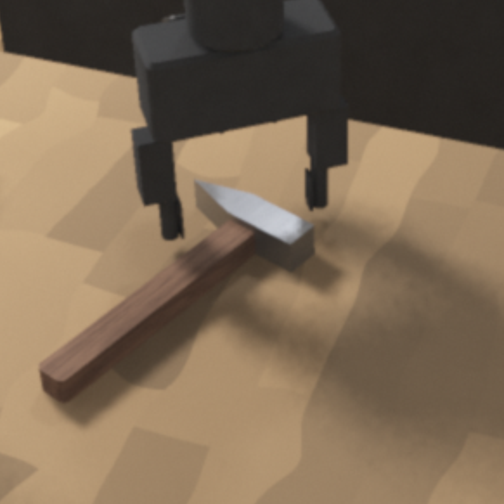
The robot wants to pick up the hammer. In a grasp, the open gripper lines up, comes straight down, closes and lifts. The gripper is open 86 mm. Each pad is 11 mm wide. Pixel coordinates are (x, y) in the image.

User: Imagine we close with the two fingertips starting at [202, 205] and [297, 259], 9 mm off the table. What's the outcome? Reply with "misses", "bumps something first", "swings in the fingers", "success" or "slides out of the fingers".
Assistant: bumps something first
